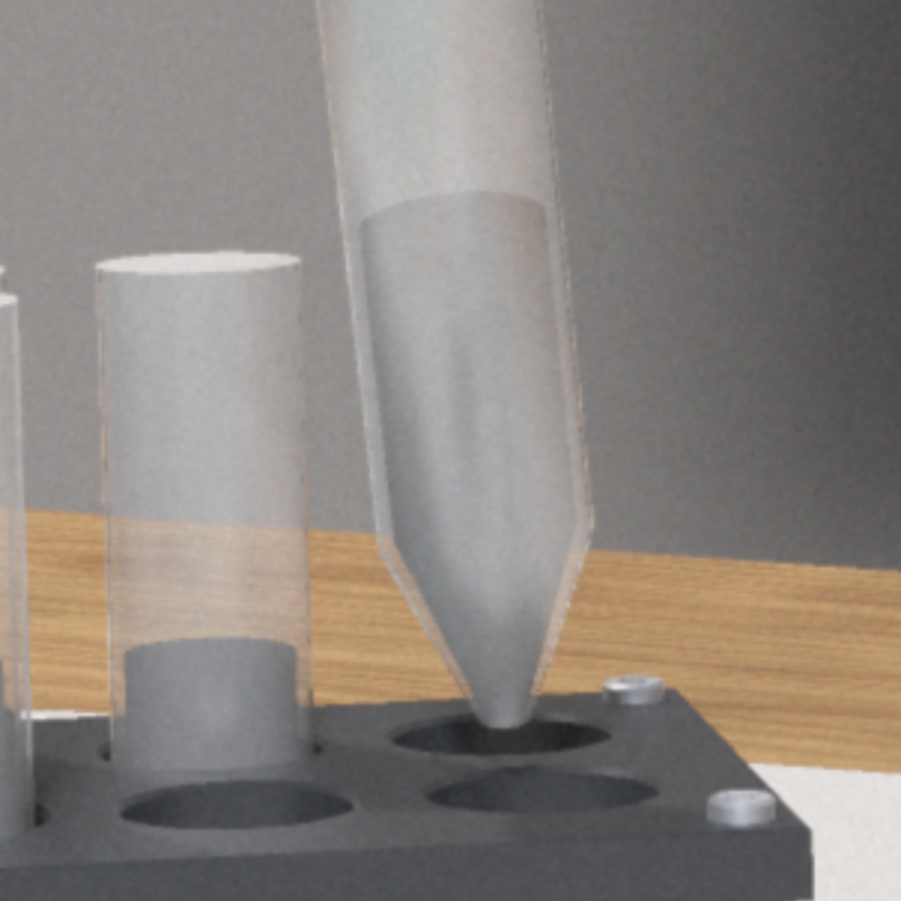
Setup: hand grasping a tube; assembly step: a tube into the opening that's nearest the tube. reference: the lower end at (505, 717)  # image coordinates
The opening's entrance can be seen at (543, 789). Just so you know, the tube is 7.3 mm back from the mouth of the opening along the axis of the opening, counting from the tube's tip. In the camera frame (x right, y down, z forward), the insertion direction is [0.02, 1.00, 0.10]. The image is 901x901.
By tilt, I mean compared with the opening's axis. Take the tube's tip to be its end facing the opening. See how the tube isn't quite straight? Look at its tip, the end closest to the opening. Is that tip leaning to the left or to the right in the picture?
Right
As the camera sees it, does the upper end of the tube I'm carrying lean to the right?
No
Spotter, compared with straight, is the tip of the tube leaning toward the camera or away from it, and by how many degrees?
Away from the camera, 12°
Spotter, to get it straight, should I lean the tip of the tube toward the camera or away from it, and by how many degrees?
Toward the camera, 12°
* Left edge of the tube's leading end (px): (478, 719)
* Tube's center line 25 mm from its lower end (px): (478, 467)
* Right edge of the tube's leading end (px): (531, 714)
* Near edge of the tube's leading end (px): (506, 727)
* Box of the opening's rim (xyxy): [427, 766, 659, 812]
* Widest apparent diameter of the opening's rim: 232 px
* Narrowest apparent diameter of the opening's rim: 46 px
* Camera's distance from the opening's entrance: 48.5 cm
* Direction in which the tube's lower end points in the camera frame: [0.10, 0.95, 0.30]
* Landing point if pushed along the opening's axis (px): (507, 794)
